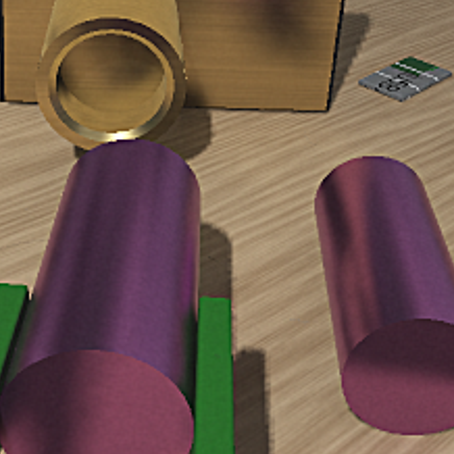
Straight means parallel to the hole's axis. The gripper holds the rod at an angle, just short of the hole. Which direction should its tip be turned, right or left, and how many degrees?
Left, 5 degrees
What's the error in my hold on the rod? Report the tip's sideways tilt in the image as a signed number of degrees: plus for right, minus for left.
5°
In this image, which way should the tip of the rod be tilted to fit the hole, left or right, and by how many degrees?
Left, 5 degrees
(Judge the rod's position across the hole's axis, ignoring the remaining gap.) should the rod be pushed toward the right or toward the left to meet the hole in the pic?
toward the left
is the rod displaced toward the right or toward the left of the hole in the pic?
toward the right
